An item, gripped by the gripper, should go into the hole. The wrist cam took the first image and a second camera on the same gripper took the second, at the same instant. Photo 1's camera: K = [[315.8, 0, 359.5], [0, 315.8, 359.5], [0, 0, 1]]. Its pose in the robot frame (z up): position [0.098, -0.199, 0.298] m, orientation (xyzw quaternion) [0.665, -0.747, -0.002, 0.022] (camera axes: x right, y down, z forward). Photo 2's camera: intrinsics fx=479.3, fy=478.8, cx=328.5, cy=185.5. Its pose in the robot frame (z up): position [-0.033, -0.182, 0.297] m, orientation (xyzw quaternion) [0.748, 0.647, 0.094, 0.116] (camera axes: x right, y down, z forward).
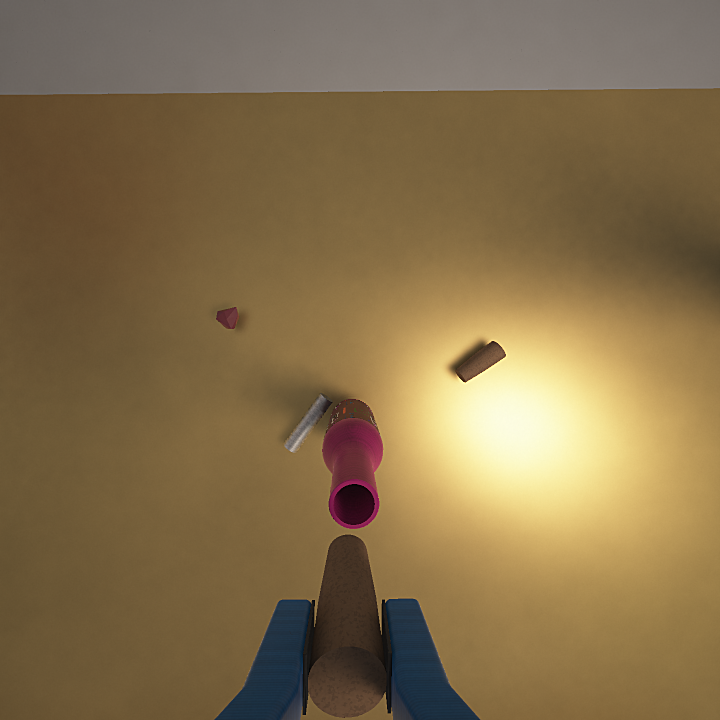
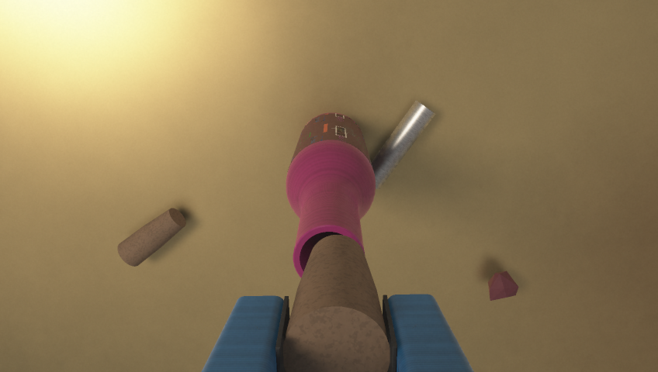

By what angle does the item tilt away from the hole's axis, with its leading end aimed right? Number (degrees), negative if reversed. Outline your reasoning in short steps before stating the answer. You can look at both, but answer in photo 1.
Leading end at (347, 552)
30 mm back along its center line: (347, 629)
If it were straight, that would be at (346, 622)
The difference has a component of 1.1 px right
At about 3.6 px/mm, that's 1.1 / 3.6 = 0.3 mm
Its tail end leans asin(0.3 / 30) = 1° that way, so its leading end points left
Answer: -1
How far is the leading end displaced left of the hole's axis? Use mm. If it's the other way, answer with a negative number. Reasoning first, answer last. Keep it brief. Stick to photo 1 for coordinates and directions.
Leading end at (347, 552), hole at (354, 504)
Gap along the axis ≈ 19.3 mm
Pushed straight in, it lands at (347, 524)
Its miss has a component of 6.2 px left
Scale that way ≈ 2.31 px/mm
Offset = 6.2 / 2.31 = 2.7 mm
Answer: 2.7
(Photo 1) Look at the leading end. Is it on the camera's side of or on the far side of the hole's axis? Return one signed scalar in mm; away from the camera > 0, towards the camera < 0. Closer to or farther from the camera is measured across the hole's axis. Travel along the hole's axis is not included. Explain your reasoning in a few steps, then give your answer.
Photo 1: leading end at (347, 552), hole at (354, 504)
Photo 2: leading end at (337, 261), hole at (329, 258)
Let g be the gap along the axis, d the offset away from photo 1's camera, and s the offset to the right in photo 1
s ≈ -2.7 mm
In photo 1 it looks 16.3 mm out along the axis: 0.44 g + 0.9 d + 0.02 s = 16.3
In photo 2 it looks 0.5 mm out along the axis: 0.44 g - 0.9 d + 0.05 s = 0.5
Solving: g = 19.3 mm, d = 8.7 mm
Answer: 8.7
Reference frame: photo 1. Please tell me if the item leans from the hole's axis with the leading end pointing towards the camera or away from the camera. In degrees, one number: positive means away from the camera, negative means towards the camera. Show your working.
Leading end at (347, 552)
30 mm back along its center line: (347, 629)
If it were straight, that would be at (346, 622)
The difference has a component of 7.1 px away from the camera
At about 3.5 px/mm, that's 7.1 / 3.5 = 2.0 mm
Its tail end leans asin(2.0 / 30) = 4° that way, so its leading end points towards the camera
Answer: -4
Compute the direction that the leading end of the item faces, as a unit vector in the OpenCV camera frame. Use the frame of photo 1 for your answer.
[-0.04, -0.10, 0.99]
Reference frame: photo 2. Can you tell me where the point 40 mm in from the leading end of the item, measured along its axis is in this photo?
(336, 345)
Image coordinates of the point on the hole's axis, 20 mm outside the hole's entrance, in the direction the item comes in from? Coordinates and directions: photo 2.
(328, 292)
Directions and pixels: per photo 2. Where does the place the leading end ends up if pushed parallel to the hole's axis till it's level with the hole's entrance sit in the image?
(337, 232)
